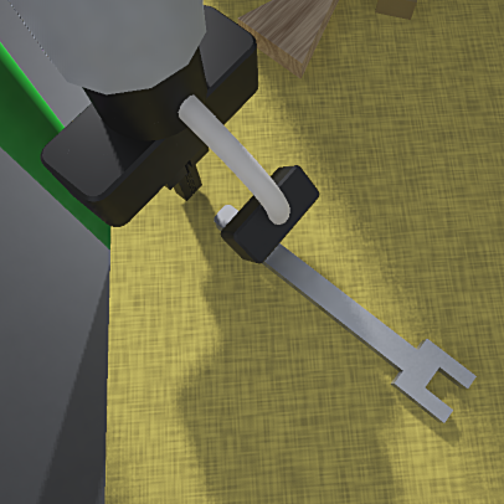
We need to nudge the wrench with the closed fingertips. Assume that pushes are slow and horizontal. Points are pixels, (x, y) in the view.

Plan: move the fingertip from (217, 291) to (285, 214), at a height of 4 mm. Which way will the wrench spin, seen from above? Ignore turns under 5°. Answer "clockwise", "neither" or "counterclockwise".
clockwise
